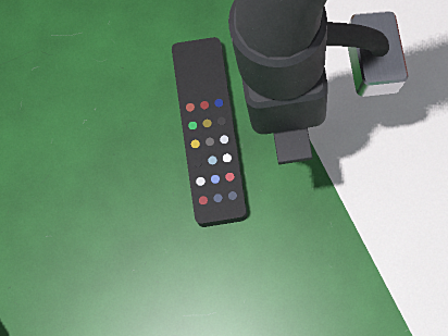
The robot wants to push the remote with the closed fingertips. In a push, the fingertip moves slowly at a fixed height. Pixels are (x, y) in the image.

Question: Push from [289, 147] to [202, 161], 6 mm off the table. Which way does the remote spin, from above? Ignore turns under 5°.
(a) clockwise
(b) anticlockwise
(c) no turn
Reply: a

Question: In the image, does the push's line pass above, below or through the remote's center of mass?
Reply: Below it

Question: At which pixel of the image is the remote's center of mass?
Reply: [209, 131]

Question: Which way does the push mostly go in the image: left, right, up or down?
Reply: left
